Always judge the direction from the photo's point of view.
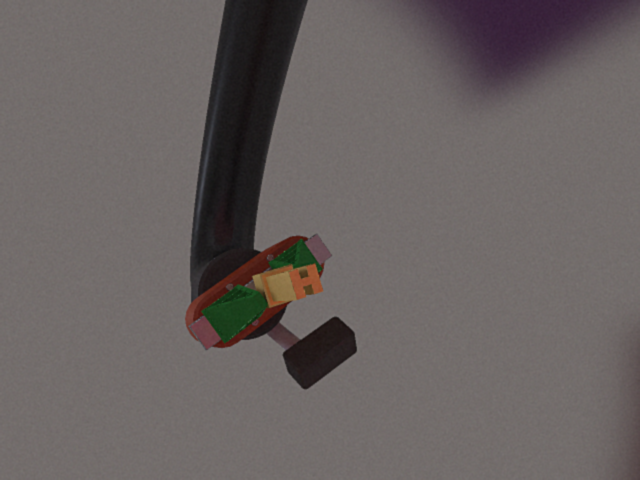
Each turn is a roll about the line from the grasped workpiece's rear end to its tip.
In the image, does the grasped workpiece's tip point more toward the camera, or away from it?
Toward
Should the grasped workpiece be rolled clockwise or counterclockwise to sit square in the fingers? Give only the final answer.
Counterclockwise
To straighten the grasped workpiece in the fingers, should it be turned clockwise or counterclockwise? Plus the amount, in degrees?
Counterclockwise, 19°
